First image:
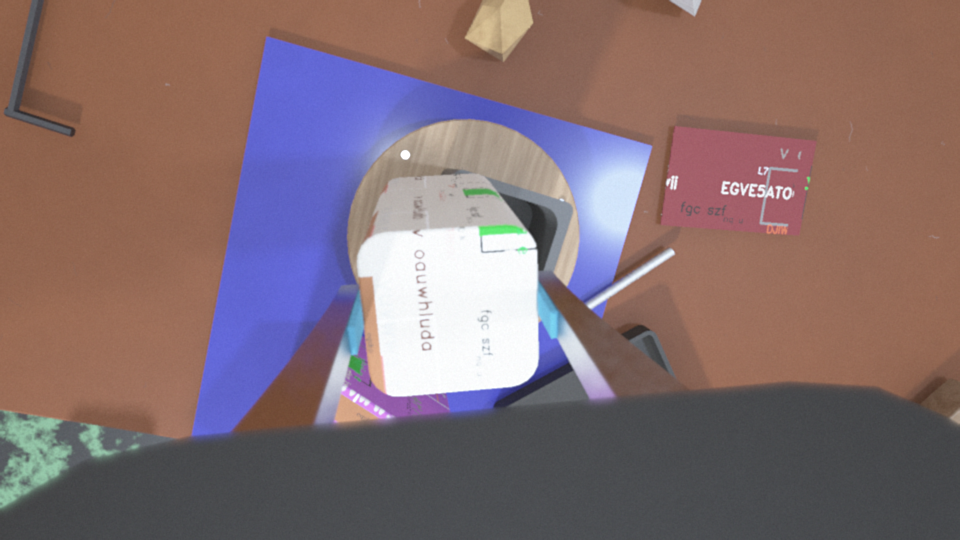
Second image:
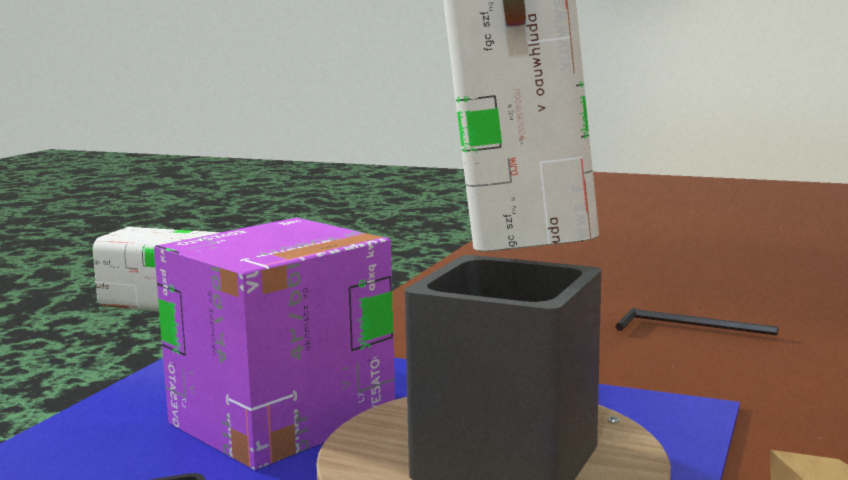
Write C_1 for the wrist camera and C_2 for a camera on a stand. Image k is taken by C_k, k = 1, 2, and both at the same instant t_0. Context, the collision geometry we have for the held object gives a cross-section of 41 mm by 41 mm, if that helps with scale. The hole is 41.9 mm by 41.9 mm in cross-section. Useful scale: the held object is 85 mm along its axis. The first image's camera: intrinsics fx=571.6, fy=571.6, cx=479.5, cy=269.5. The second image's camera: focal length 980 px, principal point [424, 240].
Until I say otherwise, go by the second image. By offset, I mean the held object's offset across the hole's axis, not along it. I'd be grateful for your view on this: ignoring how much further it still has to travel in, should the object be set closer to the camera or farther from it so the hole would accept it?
closer
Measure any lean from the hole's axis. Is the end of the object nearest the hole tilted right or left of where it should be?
right
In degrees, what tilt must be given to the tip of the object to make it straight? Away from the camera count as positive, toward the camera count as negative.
+2°
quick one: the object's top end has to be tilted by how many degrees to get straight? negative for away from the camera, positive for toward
+2°
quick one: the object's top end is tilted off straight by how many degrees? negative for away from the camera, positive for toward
-2°
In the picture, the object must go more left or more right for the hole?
More left
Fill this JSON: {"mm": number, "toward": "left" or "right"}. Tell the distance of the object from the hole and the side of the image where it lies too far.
{"mm": 9.4, "toward": "right"}
